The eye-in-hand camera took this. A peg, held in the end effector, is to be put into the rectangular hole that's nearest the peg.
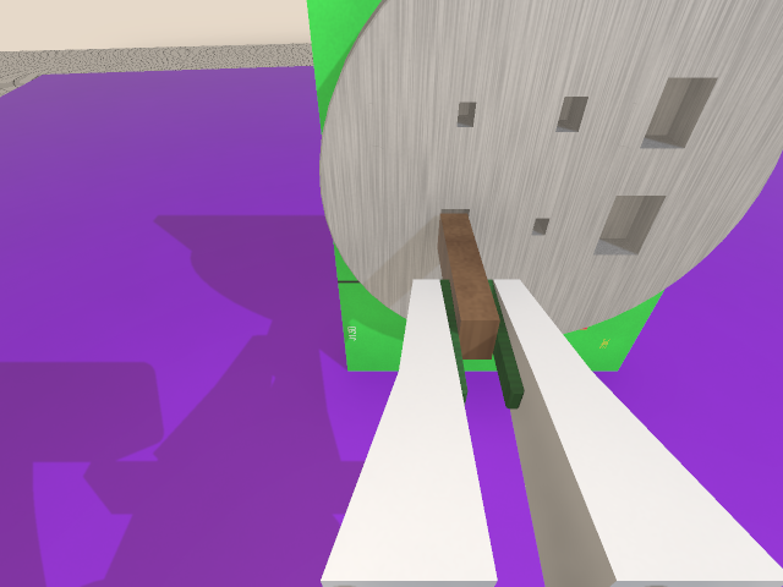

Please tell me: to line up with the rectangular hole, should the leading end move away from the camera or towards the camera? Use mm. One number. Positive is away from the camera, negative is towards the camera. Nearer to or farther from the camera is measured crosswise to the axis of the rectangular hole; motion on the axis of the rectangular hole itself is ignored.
-0.2

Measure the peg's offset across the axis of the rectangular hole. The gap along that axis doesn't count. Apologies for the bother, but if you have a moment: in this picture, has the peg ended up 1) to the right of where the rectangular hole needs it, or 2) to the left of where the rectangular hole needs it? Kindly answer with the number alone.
2

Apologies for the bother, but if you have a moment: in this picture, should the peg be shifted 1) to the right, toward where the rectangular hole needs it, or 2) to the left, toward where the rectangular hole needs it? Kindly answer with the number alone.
1

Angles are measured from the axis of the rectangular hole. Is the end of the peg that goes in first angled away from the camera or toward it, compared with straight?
away

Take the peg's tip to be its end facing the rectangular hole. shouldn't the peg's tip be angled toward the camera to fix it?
yes

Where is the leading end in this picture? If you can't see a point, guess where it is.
[451, 230]

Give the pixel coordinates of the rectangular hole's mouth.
[453, 226]

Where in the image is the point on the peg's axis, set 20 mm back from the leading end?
[460, 270]

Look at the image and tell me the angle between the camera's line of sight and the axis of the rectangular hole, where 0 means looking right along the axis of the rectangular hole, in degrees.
33

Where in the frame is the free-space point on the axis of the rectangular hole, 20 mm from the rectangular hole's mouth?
[462, 268]

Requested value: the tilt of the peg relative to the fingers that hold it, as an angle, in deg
3

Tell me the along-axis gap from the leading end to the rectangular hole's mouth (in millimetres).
1.4

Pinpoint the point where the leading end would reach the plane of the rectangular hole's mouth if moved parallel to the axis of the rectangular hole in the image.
[451, 228]
